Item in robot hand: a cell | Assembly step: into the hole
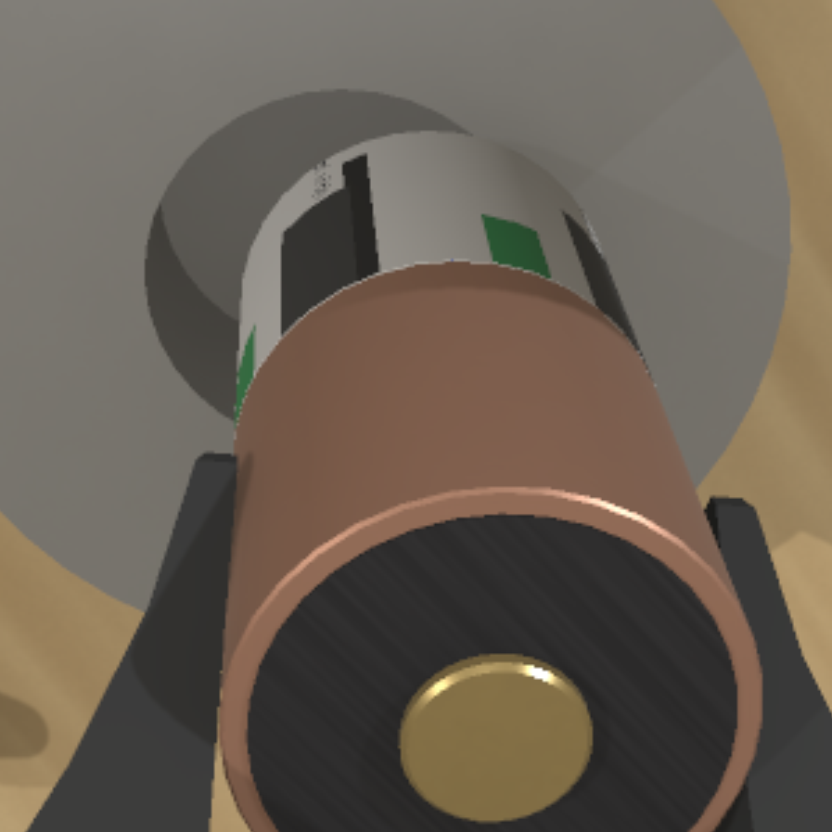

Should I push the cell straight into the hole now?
Not yet. Shift the cell 6 mm to the left and 1 mm nearer to the camera. Then push it straight in.

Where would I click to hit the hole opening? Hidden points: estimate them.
[342, 277]

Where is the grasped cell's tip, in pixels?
[424, 302]

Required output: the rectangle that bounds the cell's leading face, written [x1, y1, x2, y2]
[241, 129, 606, 463]

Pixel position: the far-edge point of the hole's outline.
[363, 448]

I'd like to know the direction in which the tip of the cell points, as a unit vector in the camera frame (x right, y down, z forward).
[-0.08, -0.40, 0.91]

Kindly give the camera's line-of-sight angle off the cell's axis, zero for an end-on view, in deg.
24

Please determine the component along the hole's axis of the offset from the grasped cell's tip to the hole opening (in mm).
4

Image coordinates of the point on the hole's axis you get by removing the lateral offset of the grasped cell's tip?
[343, 299]

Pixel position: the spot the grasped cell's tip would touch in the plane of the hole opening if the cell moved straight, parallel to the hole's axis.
[421, 280]

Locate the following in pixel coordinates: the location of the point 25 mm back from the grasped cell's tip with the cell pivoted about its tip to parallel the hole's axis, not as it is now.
[452, 474]
